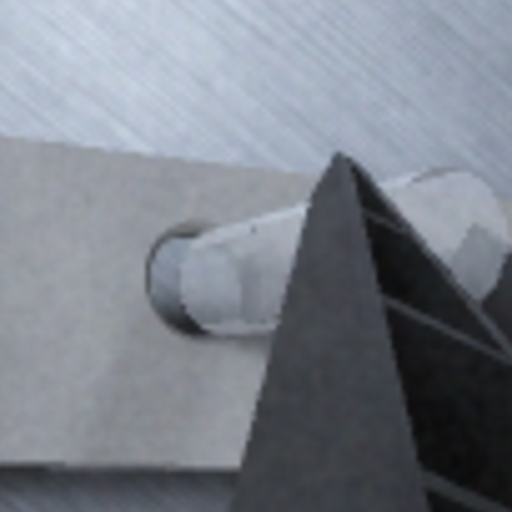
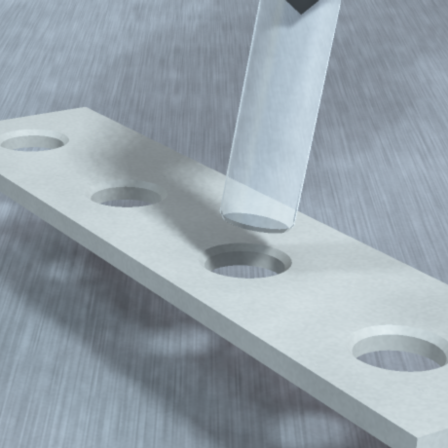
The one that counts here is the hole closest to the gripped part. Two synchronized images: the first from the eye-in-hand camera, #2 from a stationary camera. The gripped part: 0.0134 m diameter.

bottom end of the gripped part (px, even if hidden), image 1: [224, 282]
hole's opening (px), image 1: [204, 281]
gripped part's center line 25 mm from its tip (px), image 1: [314, 264]
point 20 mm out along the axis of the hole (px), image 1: [268, 237]
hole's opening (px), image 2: [244, 260]
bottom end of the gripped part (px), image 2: [255, 222]
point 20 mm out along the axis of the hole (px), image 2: [249, 153]
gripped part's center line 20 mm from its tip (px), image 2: [277, 112]
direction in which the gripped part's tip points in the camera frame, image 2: [-0.15, 0.94, 0.30]
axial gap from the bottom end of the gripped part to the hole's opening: 6.8 mm
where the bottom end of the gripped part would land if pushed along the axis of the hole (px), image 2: [254, 258]
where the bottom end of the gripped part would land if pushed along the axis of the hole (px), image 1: [203, 295]
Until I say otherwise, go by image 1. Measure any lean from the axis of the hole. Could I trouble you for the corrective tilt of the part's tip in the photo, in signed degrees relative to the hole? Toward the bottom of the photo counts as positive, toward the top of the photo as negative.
+10°
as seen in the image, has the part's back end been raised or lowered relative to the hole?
it's been lowered.
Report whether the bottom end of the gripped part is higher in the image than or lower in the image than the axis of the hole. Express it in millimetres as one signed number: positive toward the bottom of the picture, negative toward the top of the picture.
1.9
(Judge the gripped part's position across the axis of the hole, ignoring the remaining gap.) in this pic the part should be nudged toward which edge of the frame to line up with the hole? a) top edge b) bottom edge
a
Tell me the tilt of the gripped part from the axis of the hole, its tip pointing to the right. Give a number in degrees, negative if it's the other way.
-1
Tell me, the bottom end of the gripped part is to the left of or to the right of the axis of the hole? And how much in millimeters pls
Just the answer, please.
0.0 mm
